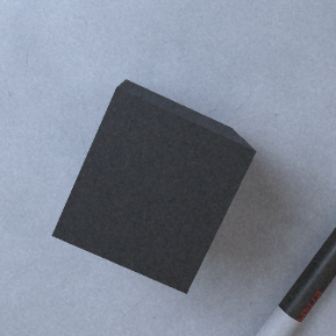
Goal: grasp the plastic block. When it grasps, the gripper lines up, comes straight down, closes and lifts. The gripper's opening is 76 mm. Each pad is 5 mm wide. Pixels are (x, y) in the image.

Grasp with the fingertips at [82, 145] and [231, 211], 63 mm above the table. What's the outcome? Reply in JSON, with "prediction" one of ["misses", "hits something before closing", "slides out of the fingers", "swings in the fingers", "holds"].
{"prediction": "holds"}
